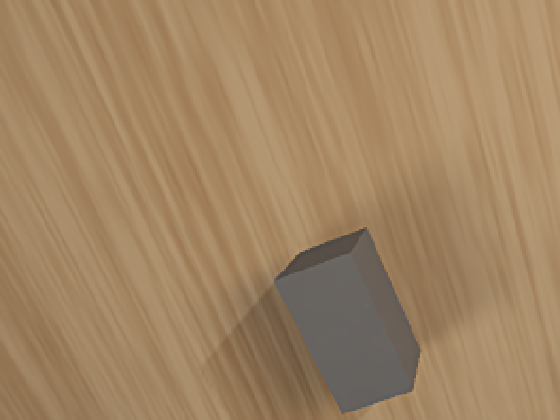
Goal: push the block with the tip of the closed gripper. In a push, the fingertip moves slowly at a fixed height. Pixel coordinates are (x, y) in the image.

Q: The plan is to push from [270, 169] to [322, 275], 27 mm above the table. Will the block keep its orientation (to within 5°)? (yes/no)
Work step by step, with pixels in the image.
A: In the image, it goes mostly down.
The center of mass is at [354, 318]. Projected to the push's height, it's at [348, 331].
The push's line passes through the center of mass.
Pushing down, through the center of mass, slides it with almost no turn.
Answer: yes
